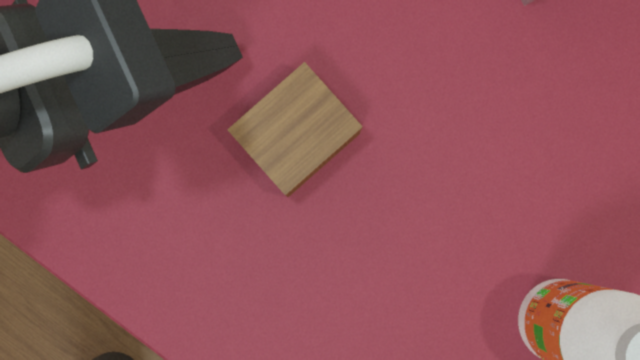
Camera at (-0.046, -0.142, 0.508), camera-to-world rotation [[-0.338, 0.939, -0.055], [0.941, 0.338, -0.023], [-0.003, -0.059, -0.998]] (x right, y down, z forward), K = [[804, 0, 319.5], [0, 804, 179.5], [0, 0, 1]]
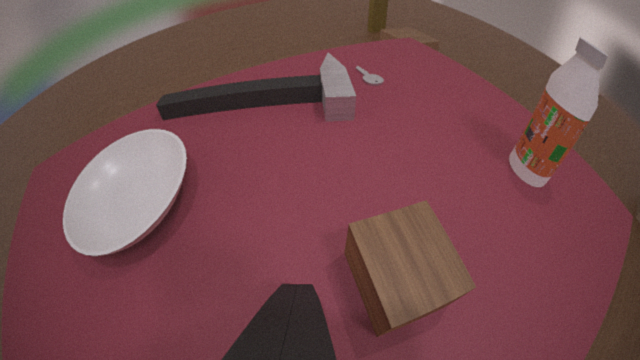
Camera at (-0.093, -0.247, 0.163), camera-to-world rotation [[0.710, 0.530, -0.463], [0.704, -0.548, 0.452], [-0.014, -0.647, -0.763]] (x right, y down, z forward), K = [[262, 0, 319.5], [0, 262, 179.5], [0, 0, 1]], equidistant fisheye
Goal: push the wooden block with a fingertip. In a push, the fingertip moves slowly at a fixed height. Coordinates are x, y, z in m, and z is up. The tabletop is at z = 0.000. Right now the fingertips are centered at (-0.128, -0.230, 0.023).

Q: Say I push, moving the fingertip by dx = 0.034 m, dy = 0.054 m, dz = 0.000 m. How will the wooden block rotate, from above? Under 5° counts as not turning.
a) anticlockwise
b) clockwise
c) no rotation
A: c

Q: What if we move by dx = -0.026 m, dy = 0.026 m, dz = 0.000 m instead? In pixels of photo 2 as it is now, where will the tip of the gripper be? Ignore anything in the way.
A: (300, 237)

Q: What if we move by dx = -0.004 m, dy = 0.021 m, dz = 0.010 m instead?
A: (320, 260)

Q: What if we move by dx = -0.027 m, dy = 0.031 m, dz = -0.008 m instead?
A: (305, 237)
